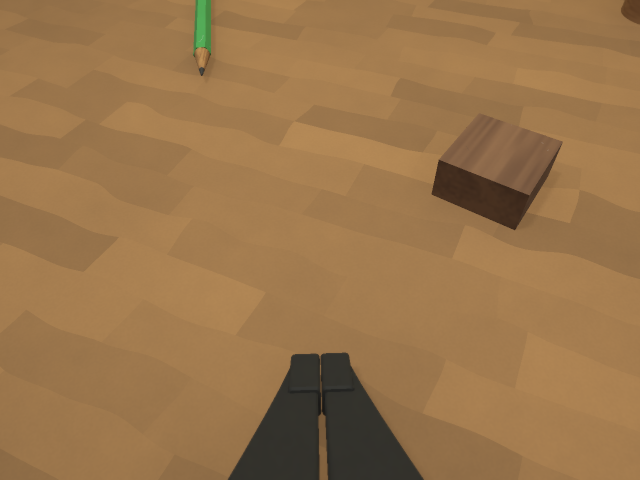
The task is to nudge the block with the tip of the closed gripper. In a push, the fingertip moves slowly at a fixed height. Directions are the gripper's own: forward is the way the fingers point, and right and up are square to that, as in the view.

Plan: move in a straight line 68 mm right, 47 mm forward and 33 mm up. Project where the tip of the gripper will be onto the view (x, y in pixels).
[520, 199]

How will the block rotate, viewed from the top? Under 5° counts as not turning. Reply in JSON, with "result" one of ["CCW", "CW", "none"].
{"result": "CCW"}
